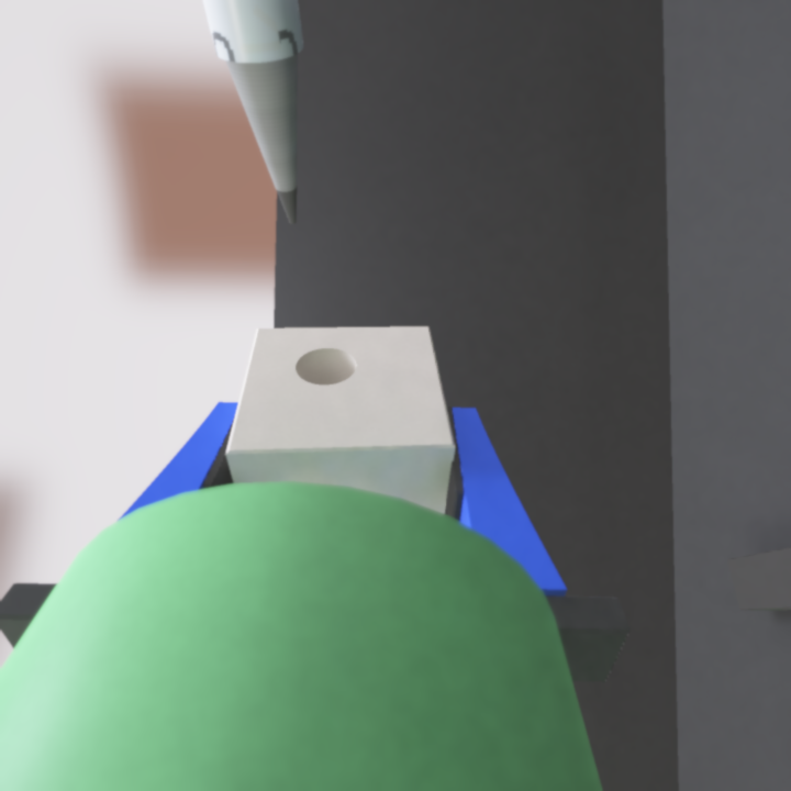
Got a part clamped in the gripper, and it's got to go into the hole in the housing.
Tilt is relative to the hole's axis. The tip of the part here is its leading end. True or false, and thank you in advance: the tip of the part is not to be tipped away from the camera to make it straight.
True
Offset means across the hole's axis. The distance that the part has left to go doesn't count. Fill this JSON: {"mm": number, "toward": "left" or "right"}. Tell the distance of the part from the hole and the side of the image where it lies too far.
{"mm": 4, "toward": "left"}
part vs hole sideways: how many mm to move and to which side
4 mm, right
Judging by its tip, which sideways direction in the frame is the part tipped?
Right
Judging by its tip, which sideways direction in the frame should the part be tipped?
Left
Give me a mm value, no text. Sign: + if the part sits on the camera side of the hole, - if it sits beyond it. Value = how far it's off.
-2
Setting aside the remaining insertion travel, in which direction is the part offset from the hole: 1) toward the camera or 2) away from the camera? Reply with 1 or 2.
2
